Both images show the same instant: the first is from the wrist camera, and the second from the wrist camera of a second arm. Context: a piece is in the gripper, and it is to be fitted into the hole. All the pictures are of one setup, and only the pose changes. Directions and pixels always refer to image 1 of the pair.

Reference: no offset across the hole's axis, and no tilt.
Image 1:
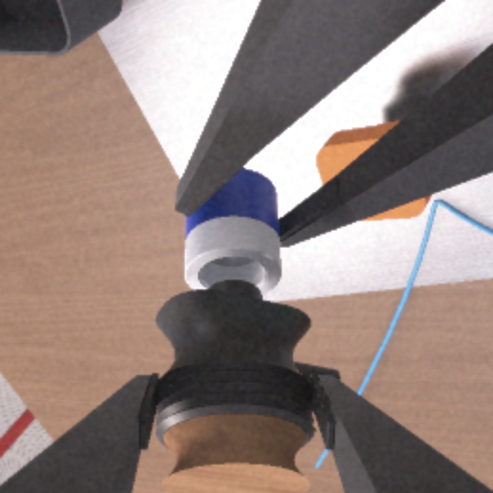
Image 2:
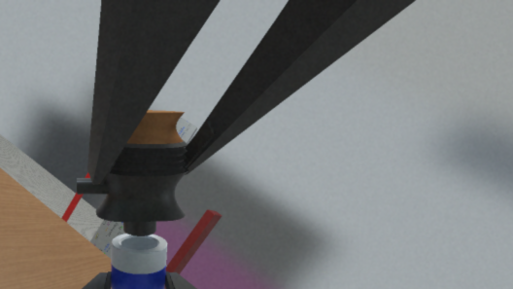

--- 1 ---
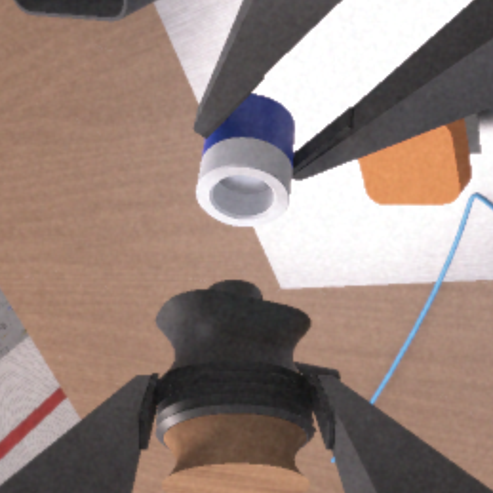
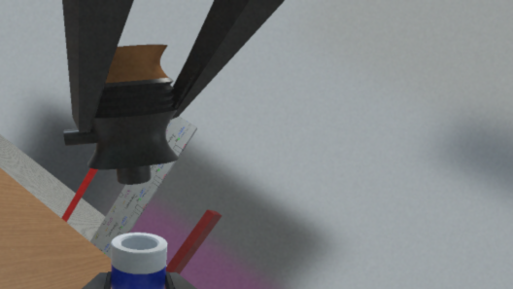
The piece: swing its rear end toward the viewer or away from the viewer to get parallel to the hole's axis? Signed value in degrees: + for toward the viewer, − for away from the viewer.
0

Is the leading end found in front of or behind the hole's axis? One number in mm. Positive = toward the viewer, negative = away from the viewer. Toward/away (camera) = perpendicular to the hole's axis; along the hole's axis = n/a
-4.9

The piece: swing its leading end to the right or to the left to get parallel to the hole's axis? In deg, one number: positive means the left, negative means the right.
-6

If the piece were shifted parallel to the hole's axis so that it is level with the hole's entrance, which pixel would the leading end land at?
(243, 211)

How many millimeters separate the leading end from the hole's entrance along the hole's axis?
24.7 mm

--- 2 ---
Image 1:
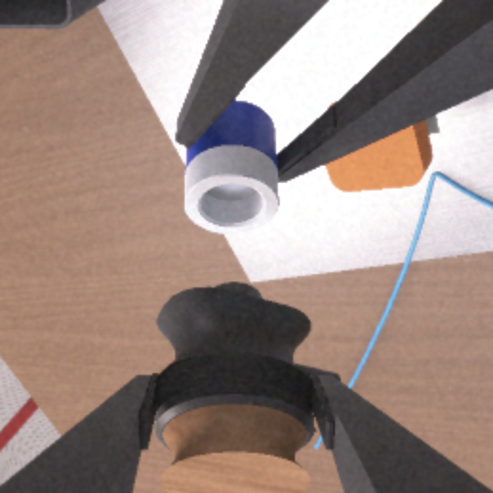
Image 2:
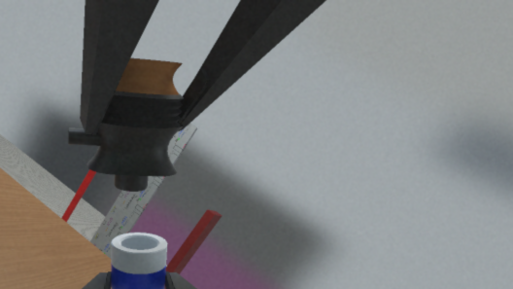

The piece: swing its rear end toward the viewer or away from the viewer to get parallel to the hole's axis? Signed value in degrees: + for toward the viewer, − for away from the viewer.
-5

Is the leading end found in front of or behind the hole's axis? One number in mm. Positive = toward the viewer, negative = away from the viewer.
-7.1

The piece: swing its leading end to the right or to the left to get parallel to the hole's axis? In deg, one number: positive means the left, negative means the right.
0

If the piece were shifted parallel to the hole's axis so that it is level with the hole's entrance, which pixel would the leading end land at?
(233, 224)

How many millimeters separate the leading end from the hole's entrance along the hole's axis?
21.7 mm

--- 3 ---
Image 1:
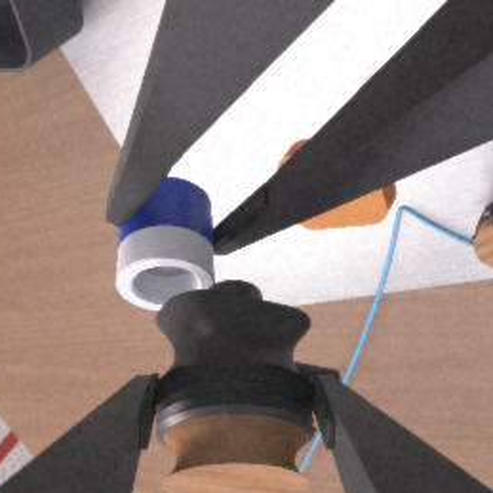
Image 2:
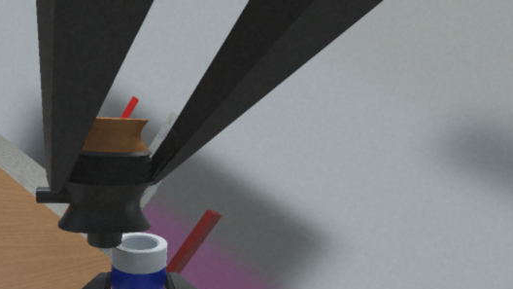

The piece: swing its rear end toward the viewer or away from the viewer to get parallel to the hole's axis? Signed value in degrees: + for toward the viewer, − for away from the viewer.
1

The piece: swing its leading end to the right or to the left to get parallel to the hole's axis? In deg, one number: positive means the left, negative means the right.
2

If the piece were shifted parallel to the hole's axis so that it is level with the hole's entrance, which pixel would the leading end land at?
(232, 285)

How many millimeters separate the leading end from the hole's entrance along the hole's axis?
2.5 mm

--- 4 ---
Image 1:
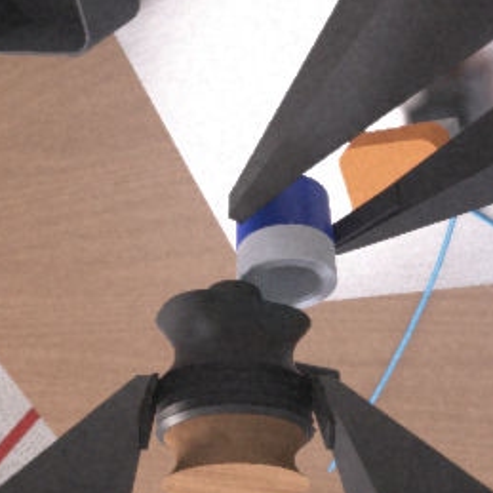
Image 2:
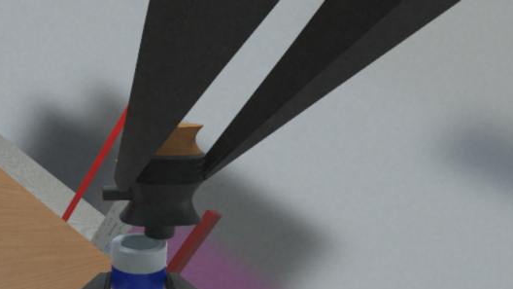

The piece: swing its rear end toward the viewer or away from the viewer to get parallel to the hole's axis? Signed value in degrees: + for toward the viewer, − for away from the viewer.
0

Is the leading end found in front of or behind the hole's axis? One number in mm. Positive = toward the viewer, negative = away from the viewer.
-2.5

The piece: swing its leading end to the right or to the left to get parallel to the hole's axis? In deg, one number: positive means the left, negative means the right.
0

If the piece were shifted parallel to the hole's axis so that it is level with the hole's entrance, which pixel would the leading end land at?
(233, 293)

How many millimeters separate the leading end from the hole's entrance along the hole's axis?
0.2 mm

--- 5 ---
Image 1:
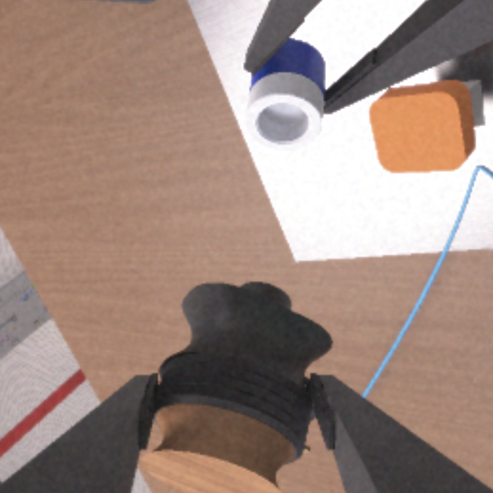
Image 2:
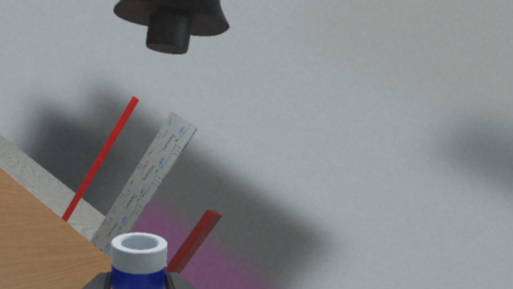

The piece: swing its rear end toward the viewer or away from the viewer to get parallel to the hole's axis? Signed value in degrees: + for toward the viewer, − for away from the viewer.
-1

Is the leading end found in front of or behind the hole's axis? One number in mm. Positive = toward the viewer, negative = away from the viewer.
12.7

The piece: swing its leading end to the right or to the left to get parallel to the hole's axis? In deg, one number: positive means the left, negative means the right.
8

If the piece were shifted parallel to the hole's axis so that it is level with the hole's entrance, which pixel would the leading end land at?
(287, 91)

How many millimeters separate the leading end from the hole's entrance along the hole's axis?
69.0 mm
